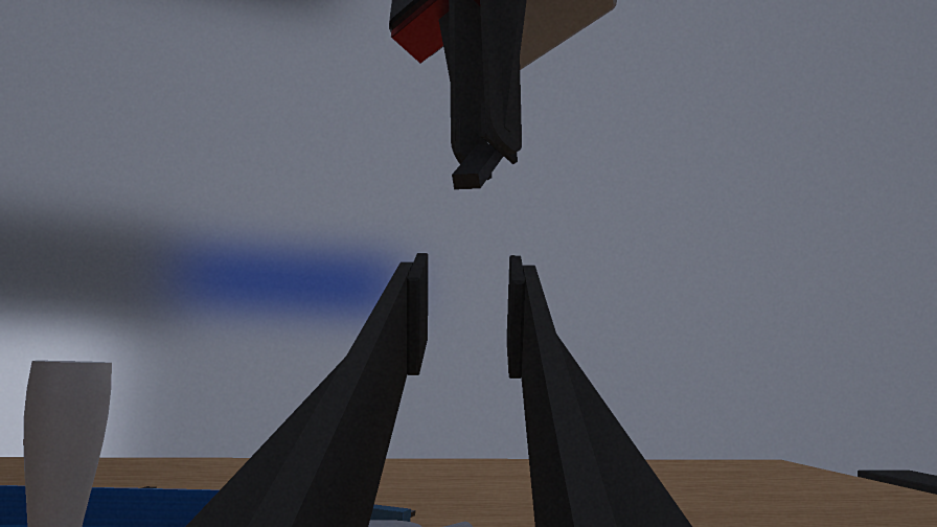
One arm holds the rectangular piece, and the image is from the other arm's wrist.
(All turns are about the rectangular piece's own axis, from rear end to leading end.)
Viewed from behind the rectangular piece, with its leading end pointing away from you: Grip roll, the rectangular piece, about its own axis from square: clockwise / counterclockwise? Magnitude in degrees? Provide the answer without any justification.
29° counterclockwise

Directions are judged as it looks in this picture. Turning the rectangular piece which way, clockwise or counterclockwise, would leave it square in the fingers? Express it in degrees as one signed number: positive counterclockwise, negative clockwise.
+29
